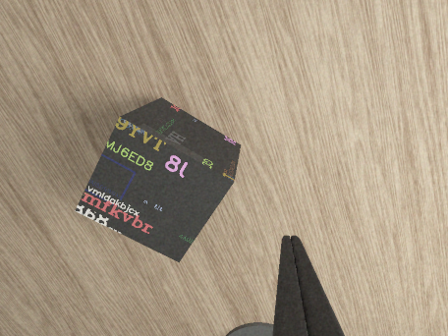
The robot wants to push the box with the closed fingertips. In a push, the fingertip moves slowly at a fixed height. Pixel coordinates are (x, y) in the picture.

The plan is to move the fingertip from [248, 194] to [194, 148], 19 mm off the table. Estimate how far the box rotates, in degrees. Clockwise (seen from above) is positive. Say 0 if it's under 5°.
-29
